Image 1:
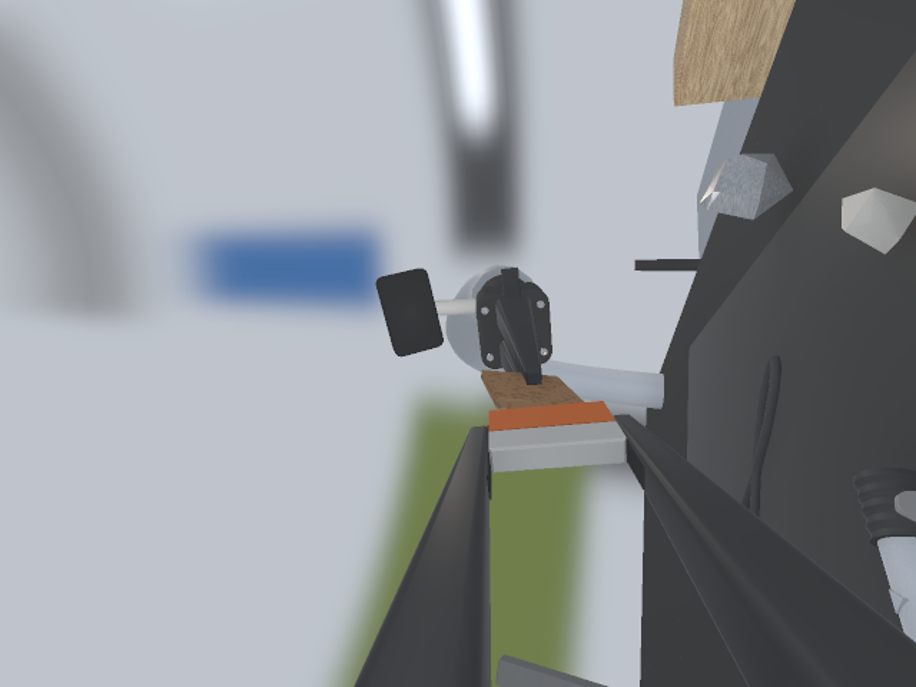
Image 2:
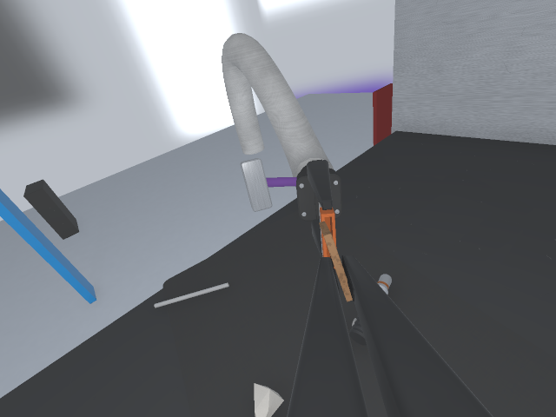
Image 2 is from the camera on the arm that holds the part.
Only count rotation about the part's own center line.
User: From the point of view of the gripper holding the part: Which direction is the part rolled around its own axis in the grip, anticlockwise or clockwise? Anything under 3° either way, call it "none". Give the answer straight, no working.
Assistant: anticlockwise
